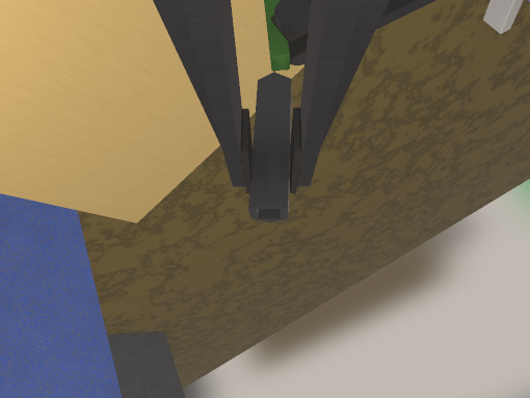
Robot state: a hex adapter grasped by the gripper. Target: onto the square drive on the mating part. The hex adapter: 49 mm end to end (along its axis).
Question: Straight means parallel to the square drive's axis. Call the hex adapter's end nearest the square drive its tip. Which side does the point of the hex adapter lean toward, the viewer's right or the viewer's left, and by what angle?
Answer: The viewer's right, 7°
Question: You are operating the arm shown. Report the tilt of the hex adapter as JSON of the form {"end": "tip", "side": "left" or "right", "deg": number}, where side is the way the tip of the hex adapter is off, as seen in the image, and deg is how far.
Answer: {"end": "tip", "side": "right", "deg": 7}
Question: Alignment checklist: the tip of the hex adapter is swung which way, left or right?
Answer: right
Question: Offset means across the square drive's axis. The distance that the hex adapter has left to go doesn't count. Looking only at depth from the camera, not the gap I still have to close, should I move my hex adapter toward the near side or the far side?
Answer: Toward the near side.
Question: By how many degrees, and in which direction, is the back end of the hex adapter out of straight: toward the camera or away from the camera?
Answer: 2°, away from the camera
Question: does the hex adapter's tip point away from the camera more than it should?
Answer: no
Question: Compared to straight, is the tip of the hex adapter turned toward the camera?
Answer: Yes
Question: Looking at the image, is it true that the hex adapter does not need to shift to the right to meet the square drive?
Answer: No
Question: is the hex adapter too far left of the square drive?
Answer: yes
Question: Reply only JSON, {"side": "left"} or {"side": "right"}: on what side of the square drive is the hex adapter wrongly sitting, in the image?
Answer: {"side": "left"}
